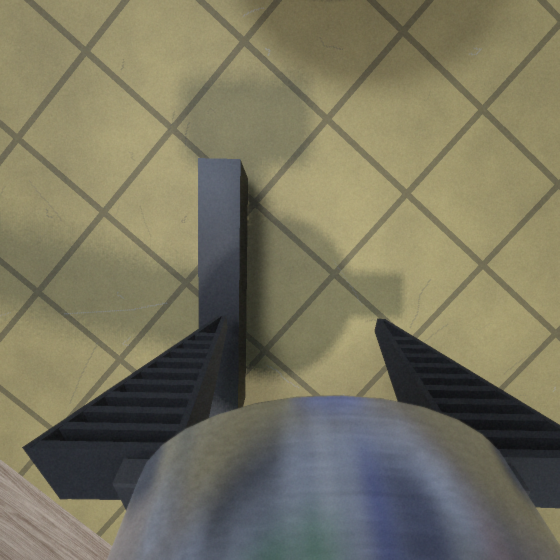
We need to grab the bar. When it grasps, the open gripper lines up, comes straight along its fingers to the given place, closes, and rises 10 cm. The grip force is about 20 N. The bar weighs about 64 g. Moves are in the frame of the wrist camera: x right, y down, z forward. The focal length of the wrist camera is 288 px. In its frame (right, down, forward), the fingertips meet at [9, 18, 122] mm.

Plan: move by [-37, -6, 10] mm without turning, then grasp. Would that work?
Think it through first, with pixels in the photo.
Open fingertips: [151, 305] and [288, 308]
Their height above the table: 30 mm
Way in: clear.
The fingers overlap it by 3 mm from their tips.
Width at the pads: 17 mm
Once gripped, the pads press on it head-on.
Weight: about 64 g
Center of mass: [225, 294]
The pads can hold that.
Answer: Yes

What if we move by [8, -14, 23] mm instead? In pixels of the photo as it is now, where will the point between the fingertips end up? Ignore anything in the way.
[313, 288]

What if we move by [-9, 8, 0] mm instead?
[280, 342]
